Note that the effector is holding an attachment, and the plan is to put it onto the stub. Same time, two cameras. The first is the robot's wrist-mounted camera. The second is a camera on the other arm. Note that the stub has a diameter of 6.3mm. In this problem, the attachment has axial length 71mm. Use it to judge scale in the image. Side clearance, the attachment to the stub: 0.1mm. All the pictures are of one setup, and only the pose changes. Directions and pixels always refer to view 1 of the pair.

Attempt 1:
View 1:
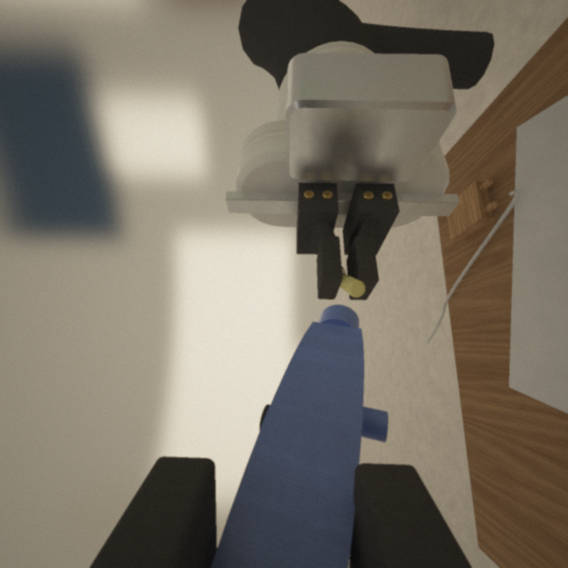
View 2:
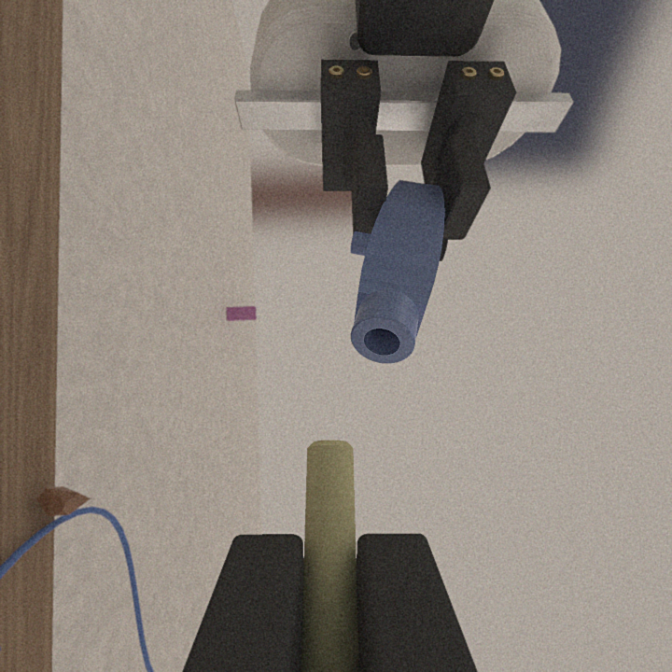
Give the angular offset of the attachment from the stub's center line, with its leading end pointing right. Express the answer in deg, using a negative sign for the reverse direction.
16
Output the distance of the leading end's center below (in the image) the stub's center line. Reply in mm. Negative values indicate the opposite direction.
7
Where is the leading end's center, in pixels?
(339, 320)

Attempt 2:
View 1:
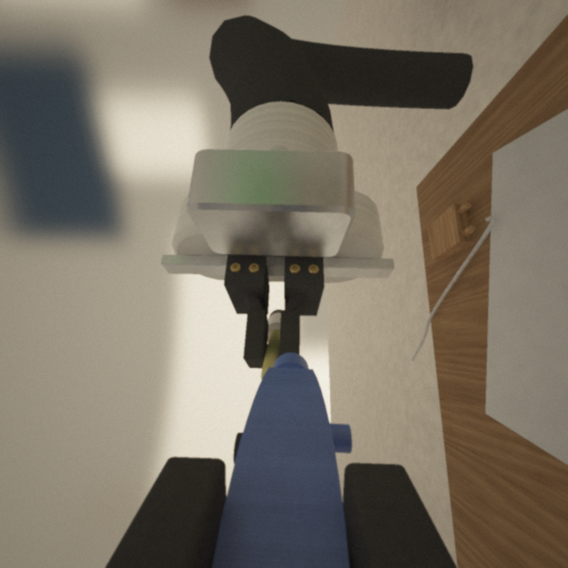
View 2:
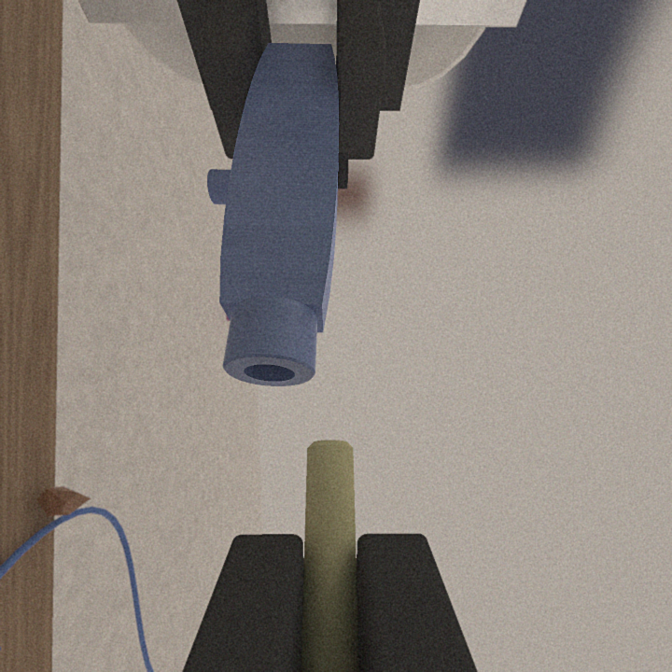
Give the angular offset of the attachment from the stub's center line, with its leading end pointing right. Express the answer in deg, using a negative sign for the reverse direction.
1
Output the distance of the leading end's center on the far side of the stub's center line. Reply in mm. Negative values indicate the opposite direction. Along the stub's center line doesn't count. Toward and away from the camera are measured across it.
-7
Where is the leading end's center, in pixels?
(291, 369)

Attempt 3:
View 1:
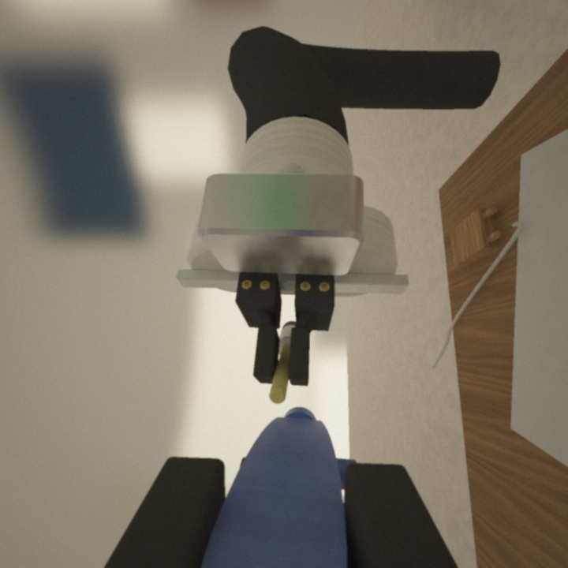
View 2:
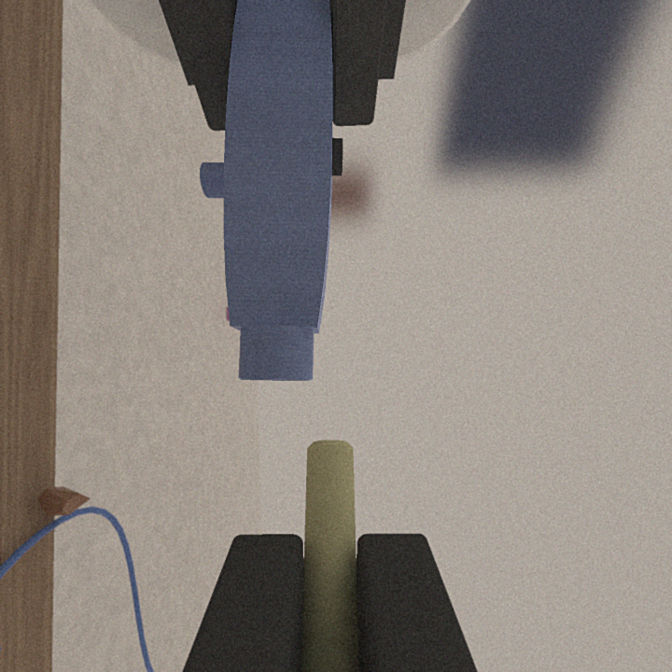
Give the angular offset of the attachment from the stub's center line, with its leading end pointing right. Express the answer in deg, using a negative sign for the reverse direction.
3
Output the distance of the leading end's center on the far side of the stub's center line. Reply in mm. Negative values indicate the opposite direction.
3
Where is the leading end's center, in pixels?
(299, 425)

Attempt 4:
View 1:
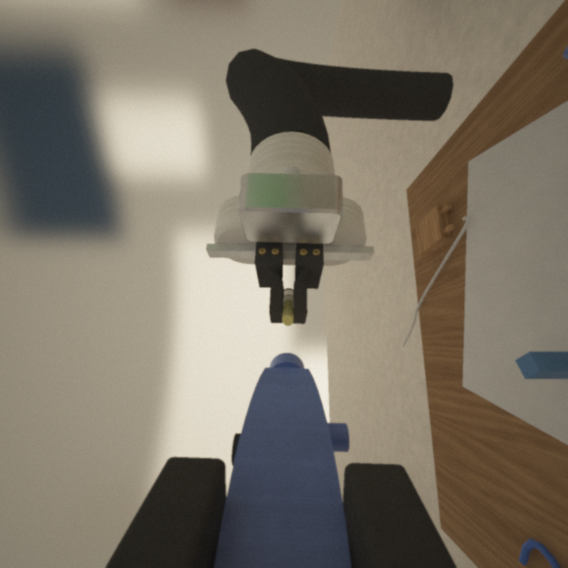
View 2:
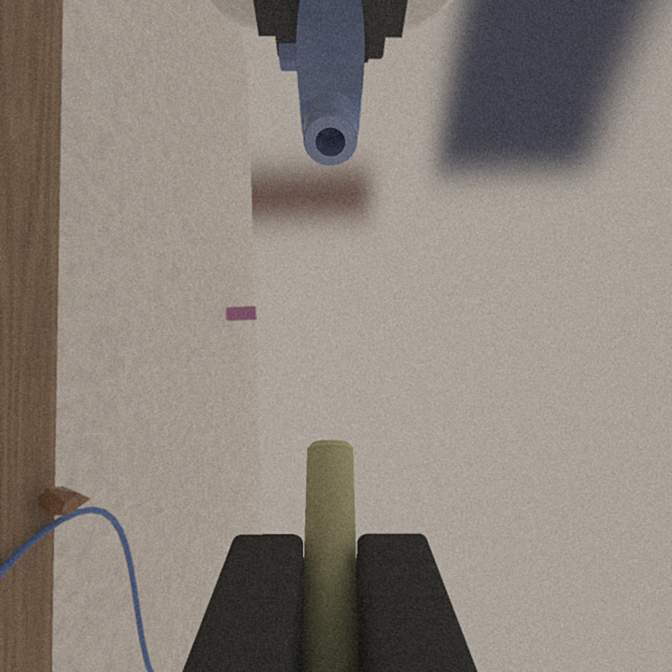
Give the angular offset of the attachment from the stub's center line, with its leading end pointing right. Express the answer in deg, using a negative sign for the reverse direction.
0
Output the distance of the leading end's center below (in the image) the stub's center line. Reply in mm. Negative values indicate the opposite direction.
0
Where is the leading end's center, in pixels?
(286, 369)

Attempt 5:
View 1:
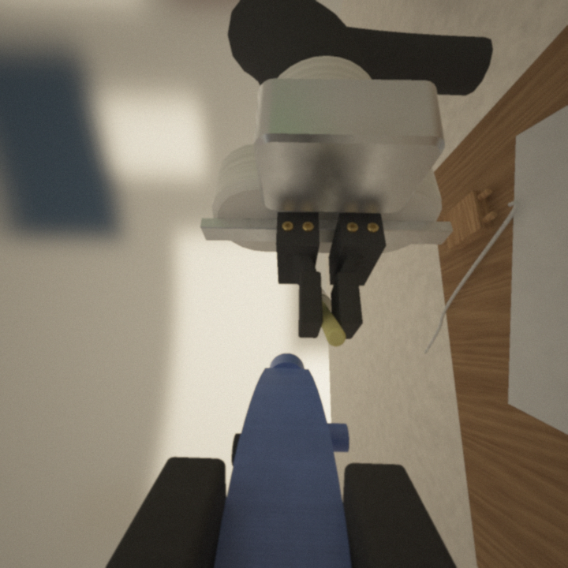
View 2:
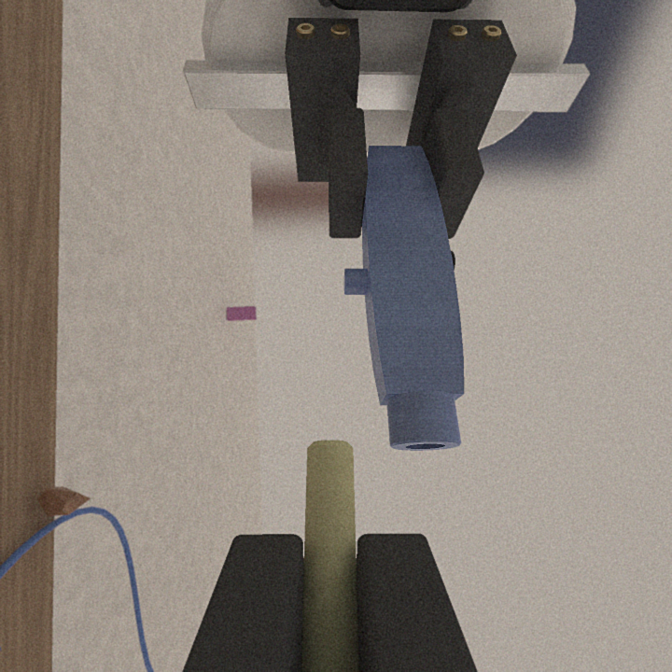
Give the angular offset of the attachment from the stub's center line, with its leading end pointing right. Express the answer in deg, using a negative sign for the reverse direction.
0
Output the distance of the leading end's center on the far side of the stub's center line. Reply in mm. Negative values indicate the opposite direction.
7
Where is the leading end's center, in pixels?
(286, 369)
